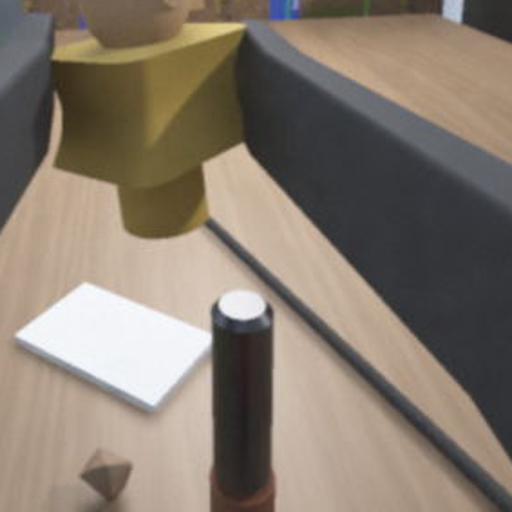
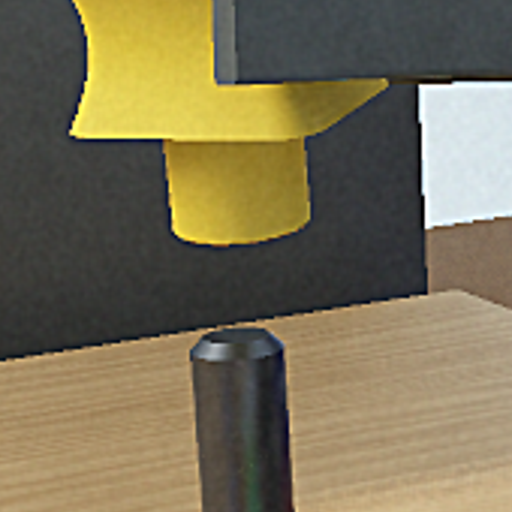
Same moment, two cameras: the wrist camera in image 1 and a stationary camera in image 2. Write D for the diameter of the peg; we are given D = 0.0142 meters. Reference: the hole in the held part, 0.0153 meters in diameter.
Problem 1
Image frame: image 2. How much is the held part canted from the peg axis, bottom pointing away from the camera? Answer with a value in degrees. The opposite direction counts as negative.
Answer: 6
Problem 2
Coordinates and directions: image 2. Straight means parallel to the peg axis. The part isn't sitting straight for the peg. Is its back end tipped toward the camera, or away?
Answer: Toward
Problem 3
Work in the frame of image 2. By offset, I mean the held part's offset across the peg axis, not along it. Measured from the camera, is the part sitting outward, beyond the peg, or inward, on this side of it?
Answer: Inward
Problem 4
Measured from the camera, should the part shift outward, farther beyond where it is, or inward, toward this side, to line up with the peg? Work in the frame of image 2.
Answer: Outward
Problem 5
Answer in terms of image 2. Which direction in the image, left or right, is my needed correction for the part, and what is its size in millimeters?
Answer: Left, 2 mm
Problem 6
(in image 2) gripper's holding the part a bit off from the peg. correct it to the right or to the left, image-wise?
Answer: to the left
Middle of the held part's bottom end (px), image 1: (166, 219)
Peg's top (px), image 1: (242, 304)
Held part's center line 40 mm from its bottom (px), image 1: (140, 38)
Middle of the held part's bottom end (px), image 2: (242, 223)
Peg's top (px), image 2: (236, 335)
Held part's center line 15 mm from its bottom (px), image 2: (231, 118)
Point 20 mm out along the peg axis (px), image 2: (227, 203)
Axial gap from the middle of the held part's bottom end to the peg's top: 20 mm
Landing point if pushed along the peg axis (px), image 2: (251, 362)
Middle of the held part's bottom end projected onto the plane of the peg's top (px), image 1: (169, 298)
